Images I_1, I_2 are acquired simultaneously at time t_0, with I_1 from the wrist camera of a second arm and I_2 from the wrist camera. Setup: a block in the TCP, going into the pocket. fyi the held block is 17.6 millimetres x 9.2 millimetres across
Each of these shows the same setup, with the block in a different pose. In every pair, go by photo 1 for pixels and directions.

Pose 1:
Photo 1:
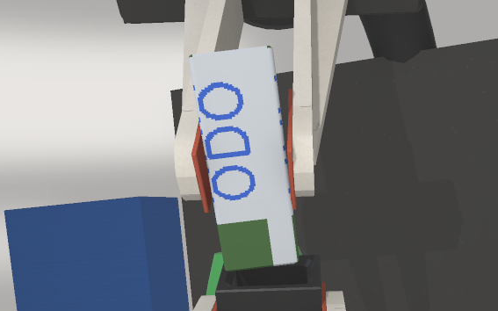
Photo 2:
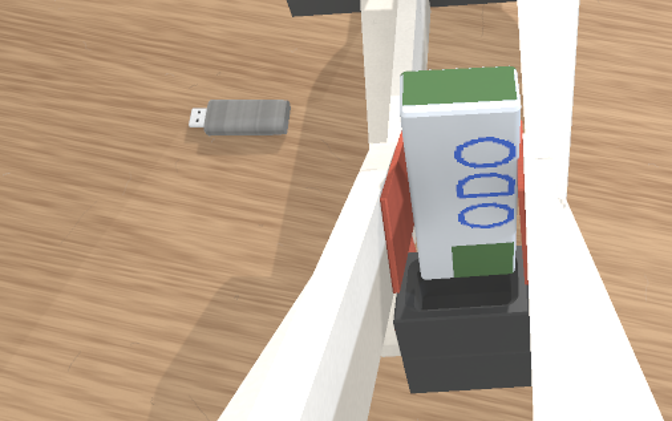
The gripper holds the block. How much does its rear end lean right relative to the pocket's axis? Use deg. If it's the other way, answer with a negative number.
-3

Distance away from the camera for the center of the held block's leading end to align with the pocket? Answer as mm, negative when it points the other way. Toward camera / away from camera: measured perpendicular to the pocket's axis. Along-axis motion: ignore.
2.3

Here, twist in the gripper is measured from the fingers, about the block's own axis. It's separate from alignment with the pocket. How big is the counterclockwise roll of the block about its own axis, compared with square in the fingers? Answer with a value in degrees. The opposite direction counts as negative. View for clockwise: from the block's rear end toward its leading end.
3

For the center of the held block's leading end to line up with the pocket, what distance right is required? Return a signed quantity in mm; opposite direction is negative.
1.6

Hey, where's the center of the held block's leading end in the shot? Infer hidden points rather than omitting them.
[262, 262]

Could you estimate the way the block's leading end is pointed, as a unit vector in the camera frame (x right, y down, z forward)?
[0.11, 0.94, 0.31]

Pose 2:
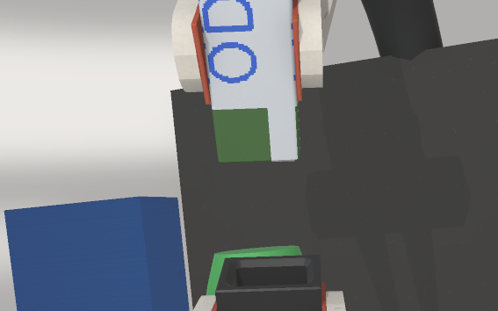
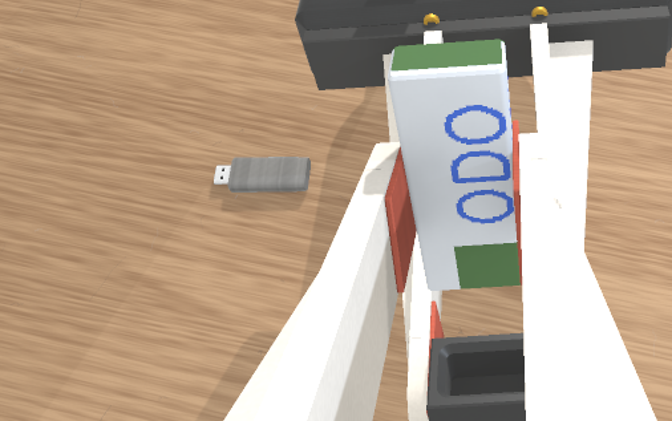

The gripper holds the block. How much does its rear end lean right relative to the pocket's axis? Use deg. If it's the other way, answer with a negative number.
0

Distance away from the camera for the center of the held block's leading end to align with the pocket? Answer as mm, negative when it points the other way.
0.0

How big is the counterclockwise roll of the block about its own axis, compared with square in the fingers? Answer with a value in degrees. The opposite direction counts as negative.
0

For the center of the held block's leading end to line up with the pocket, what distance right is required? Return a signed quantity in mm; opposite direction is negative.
0.0

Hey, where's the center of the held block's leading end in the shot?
[260, 156]

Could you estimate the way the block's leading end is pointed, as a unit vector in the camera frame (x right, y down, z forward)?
[0.03, 0.87, 0.48]

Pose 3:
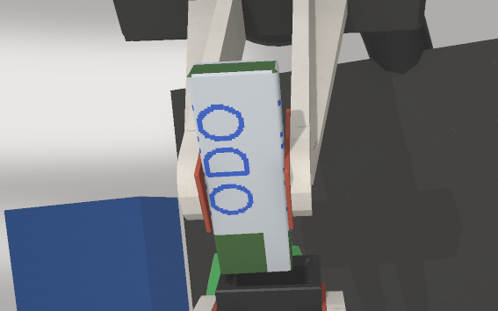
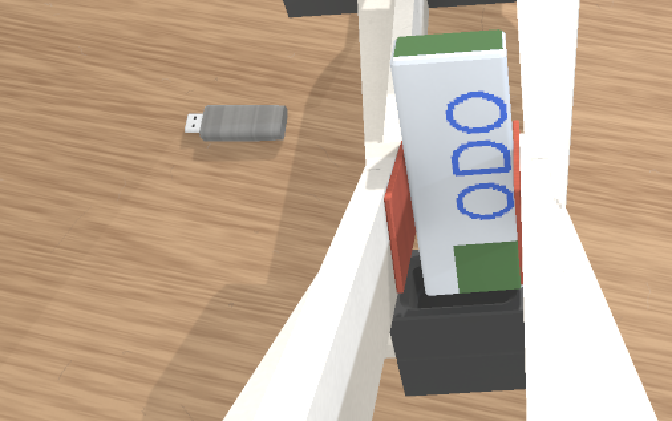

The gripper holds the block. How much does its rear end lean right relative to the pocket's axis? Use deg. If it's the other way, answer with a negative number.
-1

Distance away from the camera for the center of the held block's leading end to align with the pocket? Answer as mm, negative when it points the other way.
-1.5

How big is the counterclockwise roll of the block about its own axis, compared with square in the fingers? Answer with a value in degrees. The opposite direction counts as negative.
1

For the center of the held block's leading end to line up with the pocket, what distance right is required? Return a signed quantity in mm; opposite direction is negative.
3.0

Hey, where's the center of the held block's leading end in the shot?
[257, 263]

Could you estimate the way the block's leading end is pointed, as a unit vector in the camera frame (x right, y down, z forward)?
[0.04, 0.82, 0.57]

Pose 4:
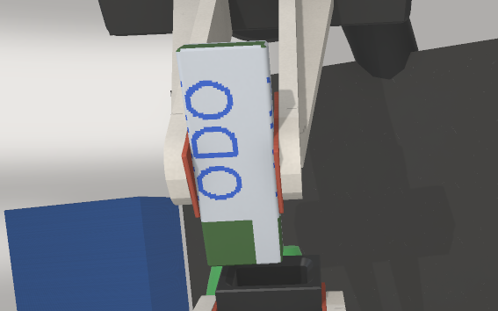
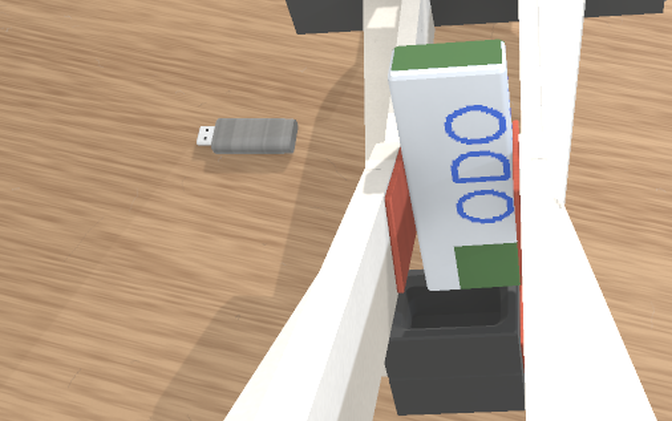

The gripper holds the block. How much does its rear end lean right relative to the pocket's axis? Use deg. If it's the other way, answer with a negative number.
0

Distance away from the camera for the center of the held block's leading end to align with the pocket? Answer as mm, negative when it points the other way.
1.4

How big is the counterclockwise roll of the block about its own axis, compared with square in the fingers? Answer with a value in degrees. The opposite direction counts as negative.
0

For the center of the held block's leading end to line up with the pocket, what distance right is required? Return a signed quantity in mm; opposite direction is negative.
5.4

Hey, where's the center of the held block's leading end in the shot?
[246, 256]

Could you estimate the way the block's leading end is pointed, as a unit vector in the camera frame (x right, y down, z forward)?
[0.04, 0.88, 0.47]

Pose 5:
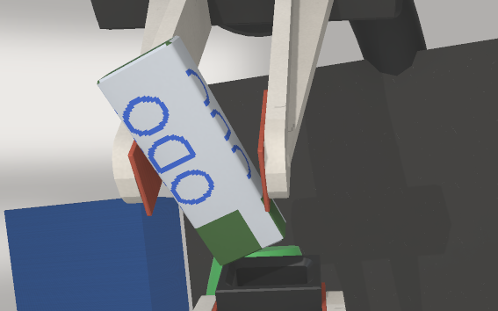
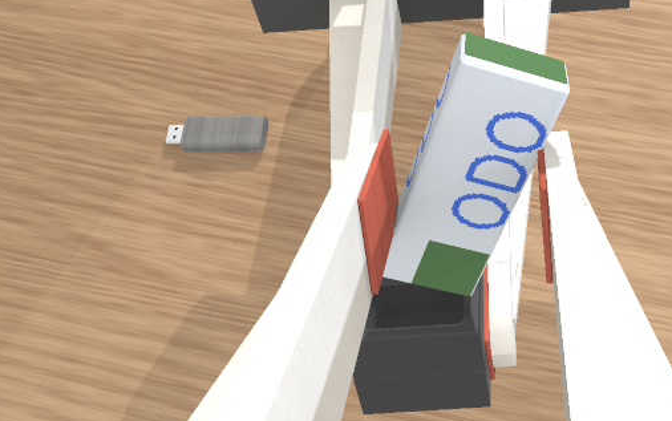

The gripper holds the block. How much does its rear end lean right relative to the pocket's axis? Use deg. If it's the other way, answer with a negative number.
-24

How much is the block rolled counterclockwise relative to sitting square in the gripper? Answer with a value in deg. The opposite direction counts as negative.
1

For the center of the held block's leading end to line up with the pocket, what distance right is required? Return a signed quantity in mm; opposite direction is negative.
3.3

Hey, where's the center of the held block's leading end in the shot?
[254, 244]

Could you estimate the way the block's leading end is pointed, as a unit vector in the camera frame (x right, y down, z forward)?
[0.44, 0.77, 0.47]

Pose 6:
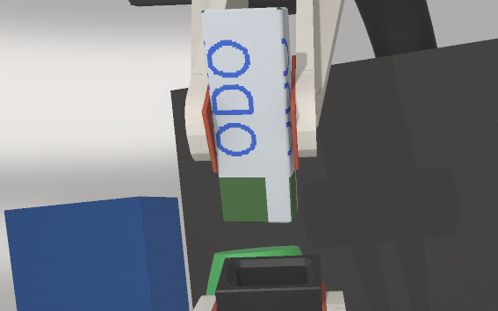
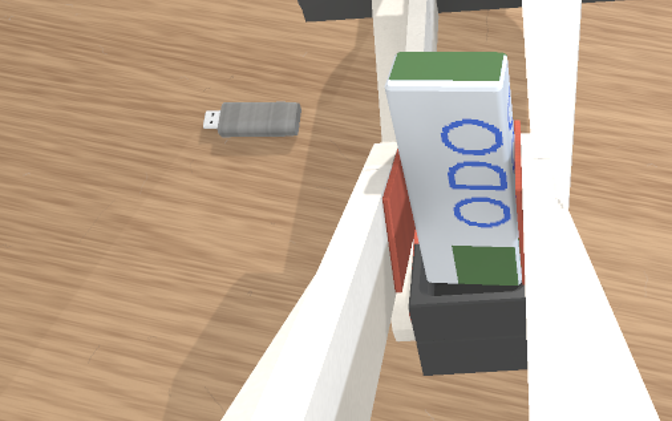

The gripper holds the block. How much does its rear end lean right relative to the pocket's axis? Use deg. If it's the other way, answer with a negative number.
1

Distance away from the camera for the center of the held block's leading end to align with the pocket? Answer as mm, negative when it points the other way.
-8.8

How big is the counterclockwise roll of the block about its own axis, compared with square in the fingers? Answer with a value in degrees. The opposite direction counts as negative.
-7

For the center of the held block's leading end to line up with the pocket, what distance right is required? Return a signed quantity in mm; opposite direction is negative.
1.0

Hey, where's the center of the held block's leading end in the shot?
[261, 216]

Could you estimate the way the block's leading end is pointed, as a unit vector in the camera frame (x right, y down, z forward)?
[0.03, 0.90, 0.42]
